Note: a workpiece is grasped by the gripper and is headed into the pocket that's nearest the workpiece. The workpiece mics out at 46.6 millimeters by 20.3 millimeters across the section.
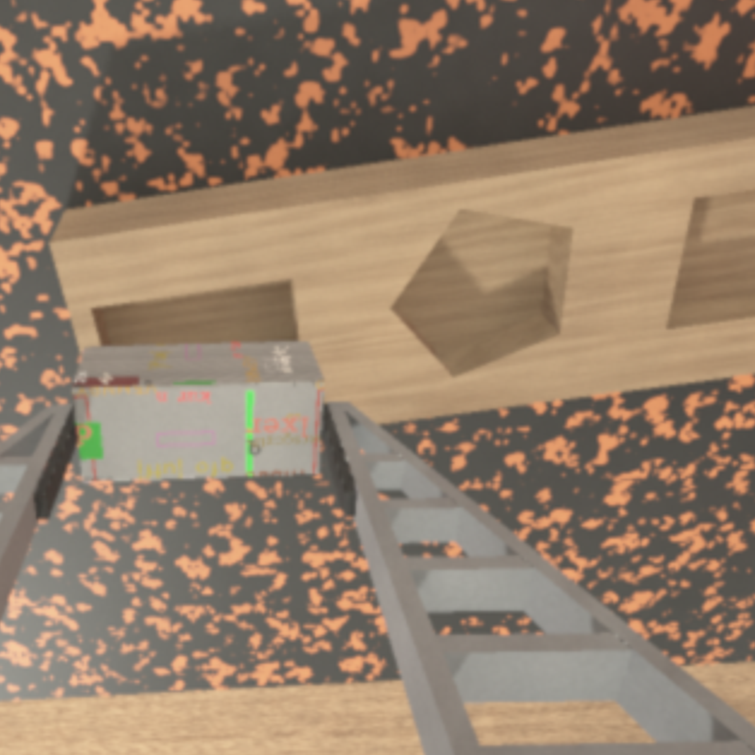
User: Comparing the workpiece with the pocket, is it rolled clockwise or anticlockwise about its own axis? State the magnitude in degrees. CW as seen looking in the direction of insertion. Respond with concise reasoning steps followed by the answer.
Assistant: Across its leading end, its midline runs from [89, 390] to [305, 383]
Matched to the pocket, that would run from [91, 403] to [305, 370]
So it's rolled about 8° clockwise
=> 8° clockwise
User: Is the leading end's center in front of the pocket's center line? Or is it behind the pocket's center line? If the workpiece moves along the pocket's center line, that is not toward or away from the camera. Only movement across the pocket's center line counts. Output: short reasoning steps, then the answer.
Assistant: Leading end at [198, 387], pocket at [198, 335]
Gap along the axis ≈ 26.3 mm
Pushed straight in, it lands at [198, 331]
Its miss has a component of 3.8 px toward the viewer
Scale that way ≈ 3.64 px/mm
Offset = 3.8 / 3.64 = 1.0 mm
=> In front
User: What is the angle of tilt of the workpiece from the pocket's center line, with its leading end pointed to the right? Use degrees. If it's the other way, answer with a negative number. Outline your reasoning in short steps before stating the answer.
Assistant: Leading end at [198, 387]
20 mm back along its center line: [200, 432]
If it were straight, that would be at [198, 440]
The difference has a component of 2.4 px to the right
At about 5.22 px/mm, that's 2.4 / 5.22 = 0.5 mm
Its tail end leans asin(0.5 / 20) = 1° that way, so its leading end points to the left
=> -1
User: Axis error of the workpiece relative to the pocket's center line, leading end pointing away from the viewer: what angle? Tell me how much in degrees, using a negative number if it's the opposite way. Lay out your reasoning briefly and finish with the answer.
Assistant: Leading end at [198, 387]
20 mm back along its center line: [200, 432]
If it were straight, that would be at [198, 440]
The difference has a component of 8.4 px toward the viewer
At about 4.27 px/mm, that's 8.4 / 4.27 = 2.0 mm
Its tail end leans asin(2.0 / 20) = 6° that way, so its leading end points away from the viewer
=> 6
